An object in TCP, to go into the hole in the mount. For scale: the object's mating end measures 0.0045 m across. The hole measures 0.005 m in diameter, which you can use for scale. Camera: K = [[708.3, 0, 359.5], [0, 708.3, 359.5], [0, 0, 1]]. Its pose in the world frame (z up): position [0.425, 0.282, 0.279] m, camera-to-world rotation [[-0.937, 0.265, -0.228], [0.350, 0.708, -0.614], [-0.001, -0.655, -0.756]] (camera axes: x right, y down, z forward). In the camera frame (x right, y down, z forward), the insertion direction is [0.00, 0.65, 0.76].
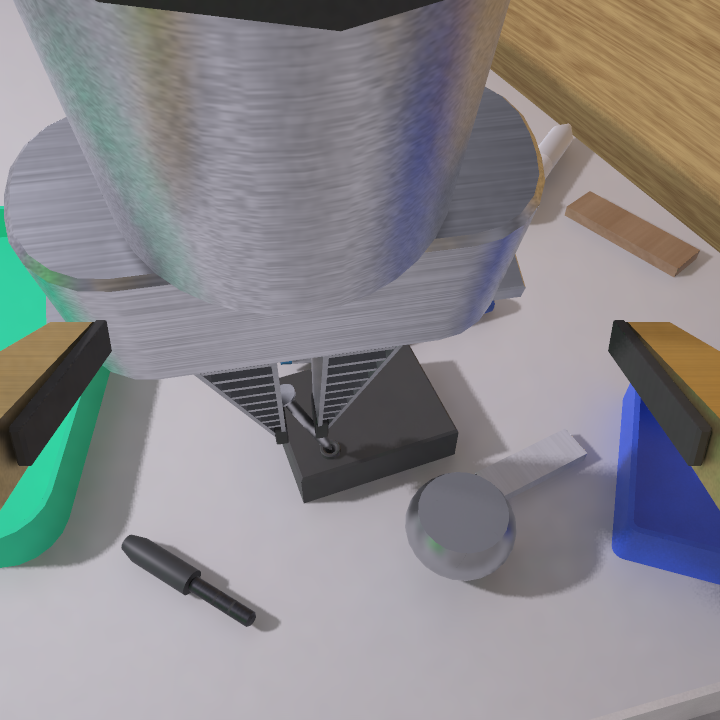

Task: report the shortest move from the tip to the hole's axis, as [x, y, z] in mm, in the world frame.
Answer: [-0.2, -2.3, 0.0]
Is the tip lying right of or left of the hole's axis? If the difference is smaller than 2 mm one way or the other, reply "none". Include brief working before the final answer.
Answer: Tip at [331, 449], hole at [330, 447]
Gap along the axis ≈ 2.1 mm
Pushed straight in, it lands at [331, 452]
Its miss has a component of 1.0 px right
Scale that way ≈ 2.31 px/mm
Offset = 1.0 / 2.31 = 0.4 mm
So: none
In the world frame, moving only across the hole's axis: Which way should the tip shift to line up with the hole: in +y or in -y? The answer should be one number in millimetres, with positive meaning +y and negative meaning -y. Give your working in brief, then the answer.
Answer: Move right ≈ -0.4 mm, along [-0.96, 0.28, 0.00]
Move away from the camera ≈ 2.3 mm, along [-0.28, -0.96, 0.00]
y: -0.4 × 0.28 + 2.3 × -0.96 = -2.3 mm
So: -2.3
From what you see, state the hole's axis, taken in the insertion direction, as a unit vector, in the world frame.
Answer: [0.00, 0.00, -1.00]
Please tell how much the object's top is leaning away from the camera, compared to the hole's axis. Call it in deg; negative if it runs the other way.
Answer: -3
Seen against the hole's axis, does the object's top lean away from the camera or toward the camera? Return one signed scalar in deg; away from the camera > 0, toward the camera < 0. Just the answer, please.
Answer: -3
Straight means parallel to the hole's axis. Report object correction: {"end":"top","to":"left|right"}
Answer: {"end":"top","to":"right"}
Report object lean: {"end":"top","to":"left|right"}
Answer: {"end":"top","to":"left"}
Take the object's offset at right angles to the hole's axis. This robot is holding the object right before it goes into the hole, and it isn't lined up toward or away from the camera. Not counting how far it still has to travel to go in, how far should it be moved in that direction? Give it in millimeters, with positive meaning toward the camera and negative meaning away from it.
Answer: -2.3 mm
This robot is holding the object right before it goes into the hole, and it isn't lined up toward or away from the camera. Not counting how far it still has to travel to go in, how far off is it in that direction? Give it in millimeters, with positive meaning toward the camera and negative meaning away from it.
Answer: +2.3 mm
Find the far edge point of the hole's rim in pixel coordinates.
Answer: [330, 442]
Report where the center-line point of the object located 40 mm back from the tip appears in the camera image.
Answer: [289, 402]
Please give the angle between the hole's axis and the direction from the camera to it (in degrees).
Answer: 34°
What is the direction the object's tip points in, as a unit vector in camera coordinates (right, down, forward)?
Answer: [0.38, 0.55, 0.75]
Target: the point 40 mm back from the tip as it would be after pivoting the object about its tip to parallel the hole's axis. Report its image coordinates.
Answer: [328, 391]
